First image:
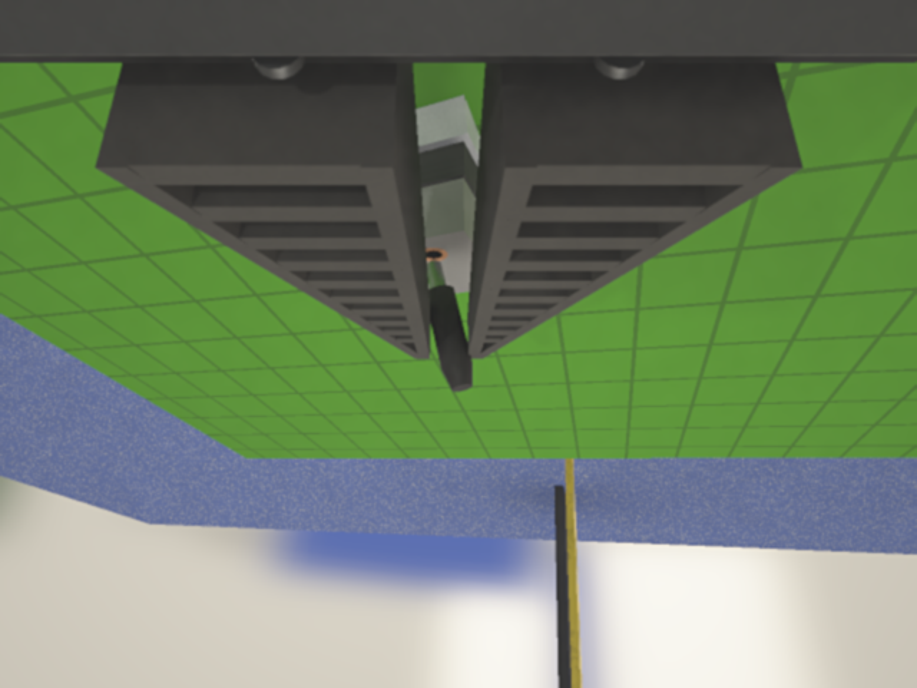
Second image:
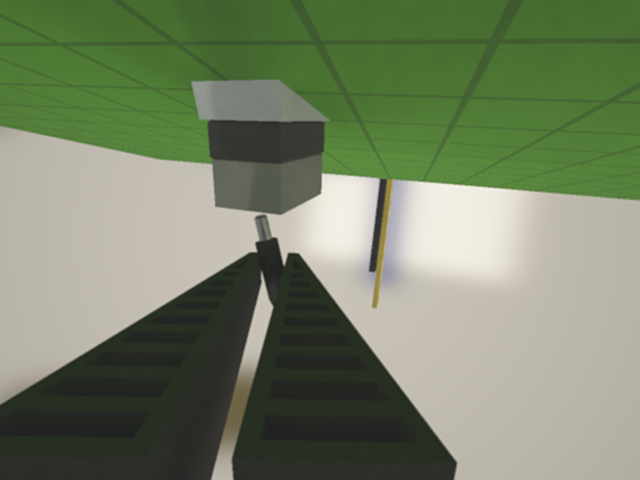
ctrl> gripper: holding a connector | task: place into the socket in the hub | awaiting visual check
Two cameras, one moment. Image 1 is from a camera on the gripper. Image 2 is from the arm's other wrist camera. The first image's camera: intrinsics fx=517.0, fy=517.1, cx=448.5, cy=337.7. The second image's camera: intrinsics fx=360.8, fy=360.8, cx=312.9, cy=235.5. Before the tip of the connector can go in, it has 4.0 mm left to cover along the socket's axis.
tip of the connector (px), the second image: [260, 215]
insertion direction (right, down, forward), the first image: [0.00, -0.95, 0.32]
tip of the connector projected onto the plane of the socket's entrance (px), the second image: [259, 205]
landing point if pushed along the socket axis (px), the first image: [432, 252]
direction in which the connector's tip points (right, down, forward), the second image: [-0.19, -0.95, -0.24]
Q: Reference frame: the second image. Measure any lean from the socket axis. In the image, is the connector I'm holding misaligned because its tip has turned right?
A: No
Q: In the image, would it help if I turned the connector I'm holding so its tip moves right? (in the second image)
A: Yes
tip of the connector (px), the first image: [432, 263]
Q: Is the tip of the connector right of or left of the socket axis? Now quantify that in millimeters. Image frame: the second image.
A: 0.4 mm left
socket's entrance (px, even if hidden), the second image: [260, 205]
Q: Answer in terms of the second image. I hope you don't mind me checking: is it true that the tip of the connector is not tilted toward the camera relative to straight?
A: Yes
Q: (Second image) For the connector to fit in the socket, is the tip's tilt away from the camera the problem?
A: Yes
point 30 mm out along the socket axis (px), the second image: [262, 271]
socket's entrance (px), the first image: [433, 254]
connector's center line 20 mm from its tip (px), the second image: [271, 260]
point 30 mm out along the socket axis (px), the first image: [432, 340]
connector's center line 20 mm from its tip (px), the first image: [445, 317]
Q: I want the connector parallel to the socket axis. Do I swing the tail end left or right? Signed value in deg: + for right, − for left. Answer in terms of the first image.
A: -12.1
